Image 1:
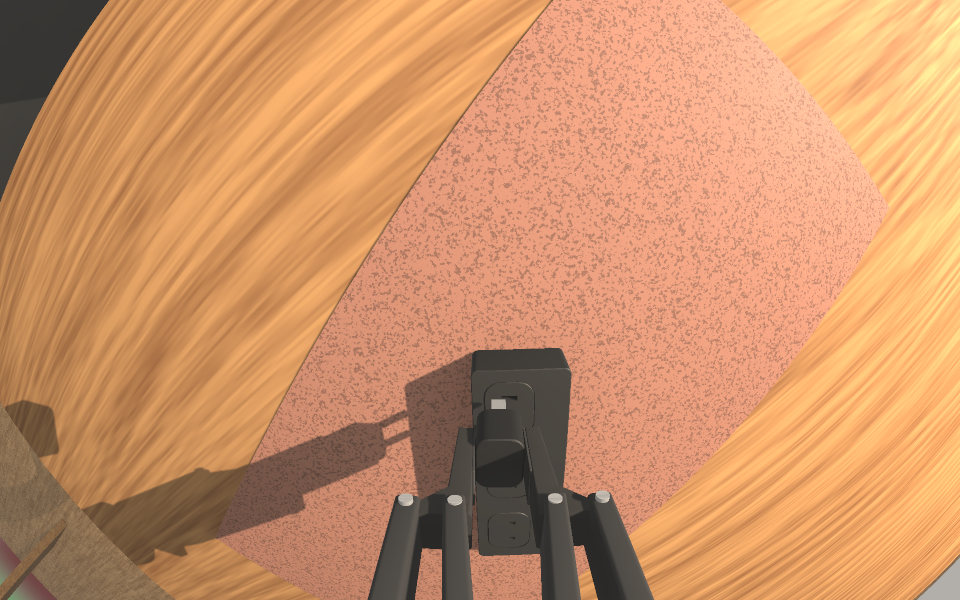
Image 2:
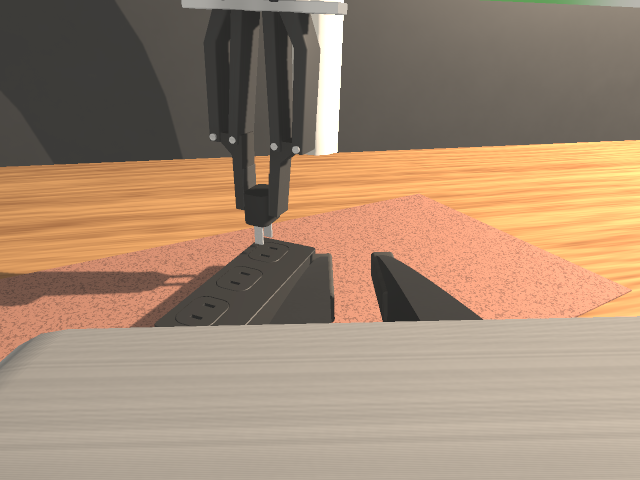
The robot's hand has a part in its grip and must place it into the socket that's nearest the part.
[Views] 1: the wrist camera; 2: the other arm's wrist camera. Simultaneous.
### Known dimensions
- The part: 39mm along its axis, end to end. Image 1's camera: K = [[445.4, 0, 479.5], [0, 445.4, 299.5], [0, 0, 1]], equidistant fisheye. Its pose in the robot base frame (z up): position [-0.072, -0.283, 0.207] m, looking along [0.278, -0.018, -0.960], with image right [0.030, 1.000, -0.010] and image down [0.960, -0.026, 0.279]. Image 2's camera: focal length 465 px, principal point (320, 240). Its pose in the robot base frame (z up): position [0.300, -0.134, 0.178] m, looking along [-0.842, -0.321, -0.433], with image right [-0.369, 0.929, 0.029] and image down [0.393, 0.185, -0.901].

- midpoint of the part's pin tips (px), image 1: (498, 412)
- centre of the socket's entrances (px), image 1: (509, 410)
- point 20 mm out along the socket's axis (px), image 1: (511, 433)
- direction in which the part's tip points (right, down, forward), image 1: [0.02, -0.30, 0.95]
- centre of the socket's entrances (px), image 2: (269, 251)
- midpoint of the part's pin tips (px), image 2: (263, 240)
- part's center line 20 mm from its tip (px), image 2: (262, 215)
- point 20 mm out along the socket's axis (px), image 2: (268, 226)
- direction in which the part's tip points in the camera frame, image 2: [-0.01, 0.89, 0.45]
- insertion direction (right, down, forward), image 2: [-0.03, 0.90, 0.43]
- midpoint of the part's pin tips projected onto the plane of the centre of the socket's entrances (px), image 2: (264, 248)
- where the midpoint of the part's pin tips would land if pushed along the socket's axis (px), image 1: (497, 405)
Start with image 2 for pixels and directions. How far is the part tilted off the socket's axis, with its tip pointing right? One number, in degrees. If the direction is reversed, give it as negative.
1
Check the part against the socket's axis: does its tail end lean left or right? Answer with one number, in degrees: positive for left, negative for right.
1
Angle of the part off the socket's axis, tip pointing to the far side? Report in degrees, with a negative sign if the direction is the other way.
1
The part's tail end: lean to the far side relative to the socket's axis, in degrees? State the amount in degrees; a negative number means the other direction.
-1
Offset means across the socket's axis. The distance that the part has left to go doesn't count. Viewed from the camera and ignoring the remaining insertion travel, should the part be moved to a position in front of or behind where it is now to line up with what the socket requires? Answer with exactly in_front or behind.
in_front
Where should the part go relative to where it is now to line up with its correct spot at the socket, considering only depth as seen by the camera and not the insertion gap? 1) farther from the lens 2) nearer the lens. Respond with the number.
2
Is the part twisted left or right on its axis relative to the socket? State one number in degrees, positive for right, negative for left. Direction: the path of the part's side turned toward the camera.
-2
